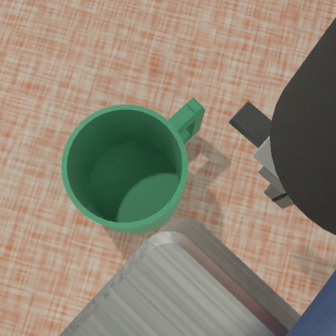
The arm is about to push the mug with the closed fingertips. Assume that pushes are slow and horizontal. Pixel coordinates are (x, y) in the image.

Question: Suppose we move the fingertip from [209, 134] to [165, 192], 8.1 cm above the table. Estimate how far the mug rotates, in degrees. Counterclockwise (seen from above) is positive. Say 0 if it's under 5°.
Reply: -32
